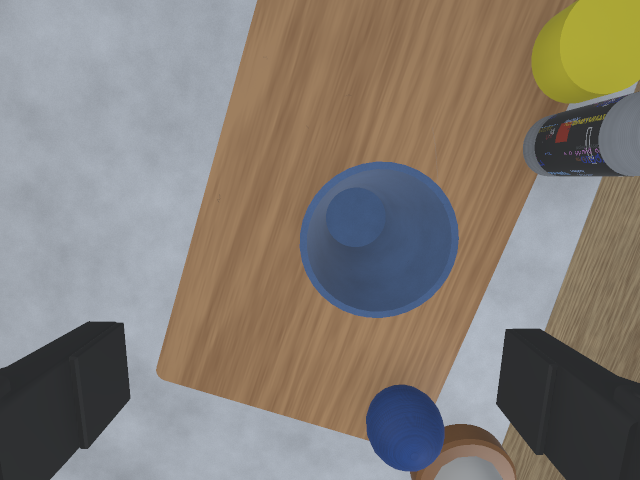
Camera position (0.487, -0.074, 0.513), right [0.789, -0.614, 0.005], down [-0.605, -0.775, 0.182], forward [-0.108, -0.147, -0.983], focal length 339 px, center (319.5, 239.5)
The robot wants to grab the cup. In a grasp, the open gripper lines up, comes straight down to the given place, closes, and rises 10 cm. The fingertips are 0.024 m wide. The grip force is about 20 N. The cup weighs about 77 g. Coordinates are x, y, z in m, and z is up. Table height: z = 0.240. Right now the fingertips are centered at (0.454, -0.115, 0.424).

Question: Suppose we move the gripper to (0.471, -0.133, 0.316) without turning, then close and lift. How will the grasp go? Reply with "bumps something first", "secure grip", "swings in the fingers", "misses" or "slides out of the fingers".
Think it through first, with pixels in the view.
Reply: Open fingertips: (270, 269) and (446, 273)
Their height above the table: 0.076 m
Way in: clear.
The fingers overlap it by 0.033 m from their tips.
Width at the pads: 0.068 m
Once gripped, the pads press on it about 20° from head-on.
Weight: about 77 g
Center of mass: (363, 226), 0.026 m horizontally from the middle of where it's gripped
The pads can hold that.
Answer: secure grip

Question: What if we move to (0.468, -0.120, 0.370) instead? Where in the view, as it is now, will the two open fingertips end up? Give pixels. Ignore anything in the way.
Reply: (227, 284) and (467, 288)

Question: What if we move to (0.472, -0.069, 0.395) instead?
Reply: (120, 186) and (428, 192)

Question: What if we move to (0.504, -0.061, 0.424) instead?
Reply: (124, 81) and (555, 91)
